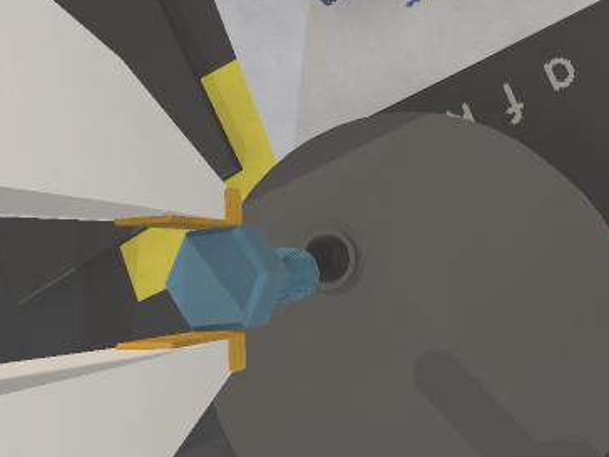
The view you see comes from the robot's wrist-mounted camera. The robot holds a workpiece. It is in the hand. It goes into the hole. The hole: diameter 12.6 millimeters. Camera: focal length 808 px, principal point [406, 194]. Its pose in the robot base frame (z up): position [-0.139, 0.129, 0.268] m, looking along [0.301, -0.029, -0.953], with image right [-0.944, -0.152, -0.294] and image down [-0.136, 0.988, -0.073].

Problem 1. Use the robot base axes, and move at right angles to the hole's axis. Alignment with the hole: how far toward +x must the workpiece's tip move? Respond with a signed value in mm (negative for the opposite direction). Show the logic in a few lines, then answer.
Move toward the bottom of the picture ≈ -3.4 mm, along [-0.19, 0.98, 0.00]
Move away from the viewer ≈ 2.6 mm, along [0.98, 0.19, 0.00]
x: -3.4 × -0.19 + 2.6 × 0.98 = 3.2 mm
Answer: 3.2
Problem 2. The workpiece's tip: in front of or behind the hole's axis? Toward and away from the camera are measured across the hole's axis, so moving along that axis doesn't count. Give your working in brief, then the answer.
Tip at [296, 274], hole at [326, 258]
Gap along the axis ≈ 23.9 mm
Pushed straight in, it lands at [336, 272]
Its miss has a component of 9.6 px toward the viewer
Scale that way ≈ 3.67 px/mm
Offset = 9.6 / 3.67 = 2.6 mm
Answer: In front
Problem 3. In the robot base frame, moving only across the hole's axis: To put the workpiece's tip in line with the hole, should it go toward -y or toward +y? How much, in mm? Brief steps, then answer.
Move toward the bottom of the picture ≈ -3.4 mm, along [-0.19, 0.98, 0.00]
Move away from the viewer ≈ 2.6 mm, along [0.98, 0.19, 0.00]
y: -3.4 × 0.98 + 2.6 × 0.19 = -2.8 mm
Answer: -y, 2.8 mm
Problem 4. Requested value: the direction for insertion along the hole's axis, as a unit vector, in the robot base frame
[0.00, 0.00, -1.00]
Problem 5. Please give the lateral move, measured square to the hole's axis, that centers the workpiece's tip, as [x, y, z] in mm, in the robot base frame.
[3.2, -2.9, 0.0]
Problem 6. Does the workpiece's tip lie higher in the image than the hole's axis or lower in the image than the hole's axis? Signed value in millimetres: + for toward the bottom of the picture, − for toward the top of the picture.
3.4
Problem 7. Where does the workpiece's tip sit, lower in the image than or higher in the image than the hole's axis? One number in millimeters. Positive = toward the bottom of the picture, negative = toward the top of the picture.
3.4
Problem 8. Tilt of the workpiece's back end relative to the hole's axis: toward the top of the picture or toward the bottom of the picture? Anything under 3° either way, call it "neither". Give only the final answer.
neither
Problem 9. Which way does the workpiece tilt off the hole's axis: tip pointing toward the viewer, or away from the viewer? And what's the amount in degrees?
0°
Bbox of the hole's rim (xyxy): [303, 234, 349, 283]
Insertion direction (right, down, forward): [0.29, 0.07, 0.95]
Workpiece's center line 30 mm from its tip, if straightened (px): [228, 277]
